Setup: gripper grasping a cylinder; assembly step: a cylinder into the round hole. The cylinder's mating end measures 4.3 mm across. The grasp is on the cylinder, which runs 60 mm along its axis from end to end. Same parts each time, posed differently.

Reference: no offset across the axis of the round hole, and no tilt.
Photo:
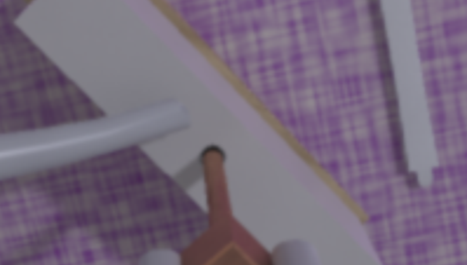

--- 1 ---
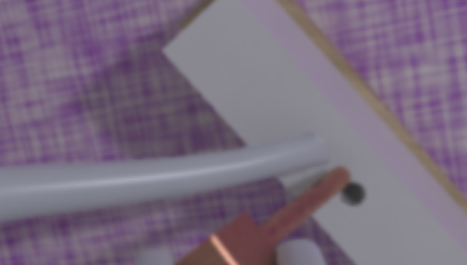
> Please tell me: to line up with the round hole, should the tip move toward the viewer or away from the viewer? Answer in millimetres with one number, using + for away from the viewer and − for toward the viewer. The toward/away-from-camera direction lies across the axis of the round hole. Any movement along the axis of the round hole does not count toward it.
+5.1

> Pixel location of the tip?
[340, 176]

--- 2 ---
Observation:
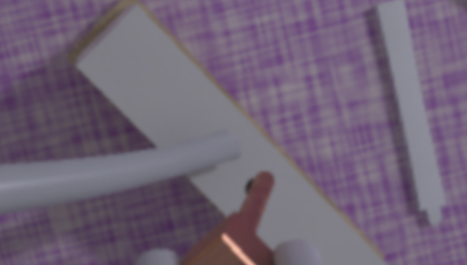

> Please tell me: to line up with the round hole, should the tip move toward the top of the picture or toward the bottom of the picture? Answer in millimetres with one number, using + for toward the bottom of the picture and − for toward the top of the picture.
+5.5

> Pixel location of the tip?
[264, 180]

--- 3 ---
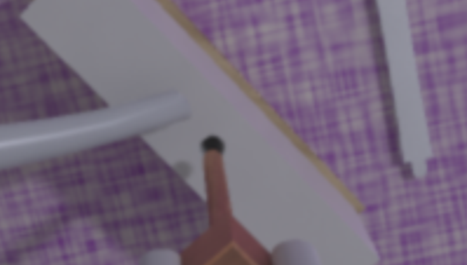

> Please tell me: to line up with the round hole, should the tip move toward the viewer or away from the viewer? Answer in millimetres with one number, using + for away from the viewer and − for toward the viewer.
0.0

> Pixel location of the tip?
[212, 160]

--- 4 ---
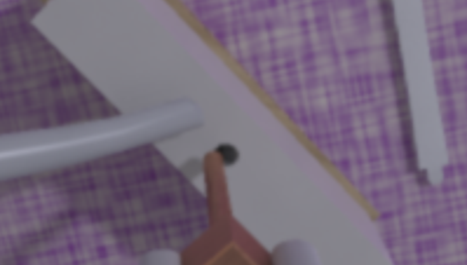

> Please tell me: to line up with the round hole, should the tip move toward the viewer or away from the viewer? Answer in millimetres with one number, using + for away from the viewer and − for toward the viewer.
+0.9

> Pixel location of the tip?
[212, 161]
